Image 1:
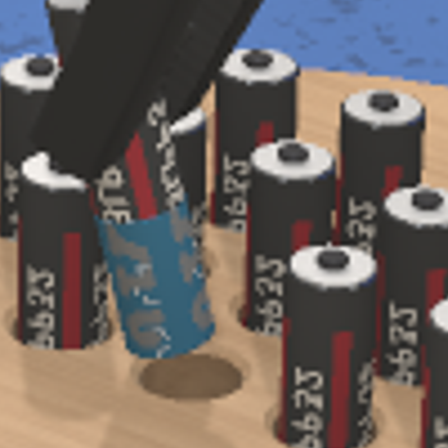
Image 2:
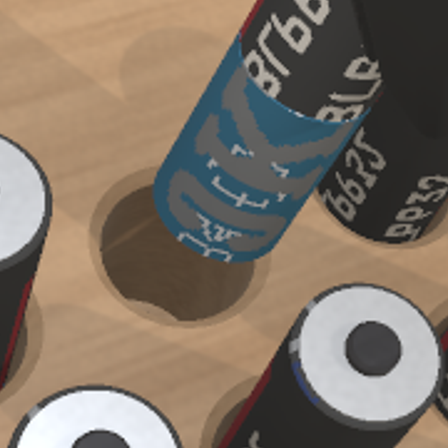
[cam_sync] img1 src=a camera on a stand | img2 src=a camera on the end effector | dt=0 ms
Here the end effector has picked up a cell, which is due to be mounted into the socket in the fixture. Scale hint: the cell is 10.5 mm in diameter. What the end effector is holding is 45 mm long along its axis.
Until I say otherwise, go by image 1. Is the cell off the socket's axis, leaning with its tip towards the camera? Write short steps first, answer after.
If it were straight, the cell would be seen about 61° from end-on
It's seen about 65° from end-on
Its tail end leans 65 - 61 = 4° away from the camera, so its tip points towards the camera
=> Yes
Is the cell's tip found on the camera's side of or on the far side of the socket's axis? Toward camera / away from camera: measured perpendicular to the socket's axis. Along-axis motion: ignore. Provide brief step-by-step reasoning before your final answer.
Image 1: tip at [171, 340], socket at [191, 370]
Image 2: tip at [217, 208], socket at [181, 244]
Let g be the gap along the axis, d the offset away from image 1's camera, and s the offset to the right in image 1
s ≈ -2.4 mm
In image 1 it looks 3.5 mm out along the axis: 0.87 g + 0.5 d = 3.5
In image 2 it looks 1.4 mm across the axis (right is positive): 0.99 d - 0.12 s = 1.4
Solving: g = 3.4 mm, d = 1.1 mm
=> Far side
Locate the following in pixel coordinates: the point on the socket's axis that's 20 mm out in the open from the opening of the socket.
[195, 218]
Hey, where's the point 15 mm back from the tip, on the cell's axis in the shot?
[144, 224]
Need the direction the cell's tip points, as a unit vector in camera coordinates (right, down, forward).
[0.14, 0.91, 0.39]
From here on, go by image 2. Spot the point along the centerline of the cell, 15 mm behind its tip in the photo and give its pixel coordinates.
[294, 86]
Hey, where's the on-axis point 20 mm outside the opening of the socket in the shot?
[238, 115]
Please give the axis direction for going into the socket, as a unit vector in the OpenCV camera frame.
[-0.38, 0.42, 0.82]
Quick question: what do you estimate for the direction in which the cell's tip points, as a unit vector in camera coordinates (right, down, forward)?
[-0.50, 0.55, 0.67]
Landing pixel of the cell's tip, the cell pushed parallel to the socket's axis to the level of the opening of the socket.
[208, 228]
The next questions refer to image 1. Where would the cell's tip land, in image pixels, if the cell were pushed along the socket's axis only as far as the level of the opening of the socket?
[170, 365]
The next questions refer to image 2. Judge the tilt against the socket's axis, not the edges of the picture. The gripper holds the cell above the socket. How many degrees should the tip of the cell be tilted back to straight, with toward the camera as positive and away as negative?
-12°
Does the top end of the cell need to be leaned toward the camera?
Yes
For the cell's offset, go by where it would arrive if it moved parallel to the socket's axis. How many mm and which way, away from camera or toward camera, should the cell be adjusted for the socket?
2.3 mm toward the camera.
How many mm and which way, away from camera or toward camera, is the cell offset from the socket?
2.3 mm away from the camera.
